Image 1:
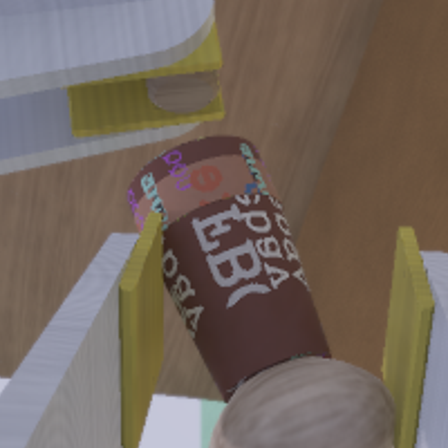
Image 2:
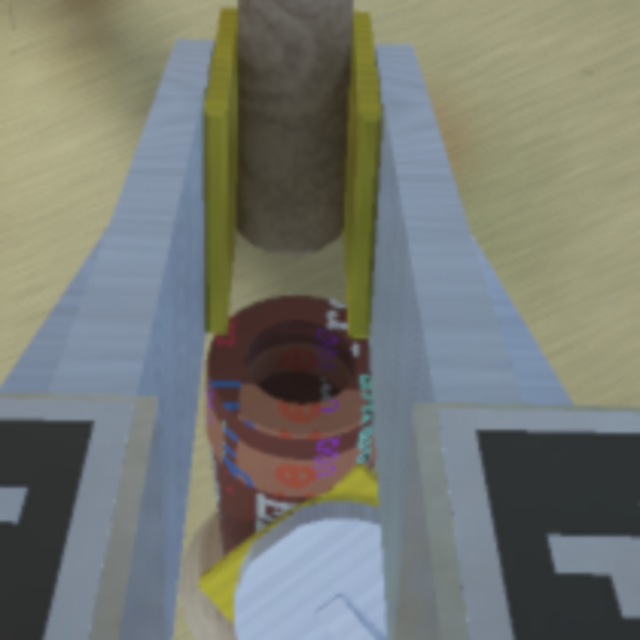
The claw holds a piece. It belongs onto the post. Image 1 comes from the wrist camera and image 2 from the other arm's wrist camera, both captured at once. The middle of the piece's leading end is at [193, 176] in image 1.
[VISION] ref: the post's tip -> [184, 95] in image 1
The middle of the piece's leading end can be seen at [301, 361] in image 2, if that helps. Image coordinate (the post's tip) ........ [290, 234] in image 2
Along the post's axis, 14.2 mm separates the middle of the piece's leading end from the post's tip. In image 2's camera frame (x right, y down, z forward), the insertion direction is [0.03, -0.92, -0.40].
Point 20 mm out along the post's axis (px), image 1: [198, 219]
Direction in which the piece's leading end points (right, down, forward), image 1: [-0.38, -0.86, 0.33]
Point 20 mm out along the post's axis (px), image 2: [285, 408]
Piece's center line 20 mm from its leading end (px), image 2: [290, 484]
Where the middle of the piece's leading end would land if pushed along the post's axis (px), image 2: [304, 234]
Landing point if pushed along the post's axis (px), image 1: [183, 90]

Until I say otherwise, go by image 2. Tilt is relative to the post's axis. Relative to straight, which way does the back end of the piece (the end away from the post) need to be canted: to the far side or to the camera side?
Camera side

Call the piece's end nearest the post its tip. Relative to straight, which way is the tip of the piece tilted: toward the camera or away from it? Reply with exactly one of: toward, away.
toward

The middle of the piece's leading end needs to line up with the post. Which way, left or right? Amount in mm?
Left, 1.4 mm

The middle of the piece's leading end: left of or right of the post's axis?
Right

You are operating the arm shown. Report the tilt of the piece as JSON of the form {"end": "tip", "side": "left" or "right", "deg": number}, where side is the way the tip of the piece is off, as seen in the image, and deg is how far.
{"end": "tip", "side": "right", "deg": 2}

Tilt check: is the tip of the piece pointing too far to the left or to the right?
right
